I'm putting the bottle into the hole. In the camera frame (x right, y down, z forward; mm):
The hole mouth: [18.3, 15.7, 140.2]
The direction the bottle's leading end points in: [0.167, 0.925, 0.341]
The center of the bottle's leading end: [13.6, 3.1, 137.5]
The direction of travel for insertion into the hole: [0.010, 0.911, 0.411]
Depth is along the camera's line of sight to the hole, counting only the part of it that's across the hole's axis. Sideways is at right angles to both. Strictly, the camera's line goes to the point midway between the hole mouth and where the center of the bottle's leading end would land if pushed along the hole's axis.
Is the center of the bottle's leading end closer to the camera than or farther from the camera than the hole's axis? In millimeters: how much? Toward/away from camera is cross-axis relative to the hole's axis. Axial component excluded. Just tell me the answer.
2.1 mm farther
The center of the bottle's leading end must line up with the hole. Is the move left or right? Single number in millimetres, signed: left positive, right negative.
-4.9
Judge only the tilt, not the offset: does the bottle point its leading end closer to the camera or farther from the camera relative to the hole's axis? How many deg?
3° closer
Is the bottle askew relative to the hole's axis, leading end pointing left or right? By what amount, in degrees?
9° right
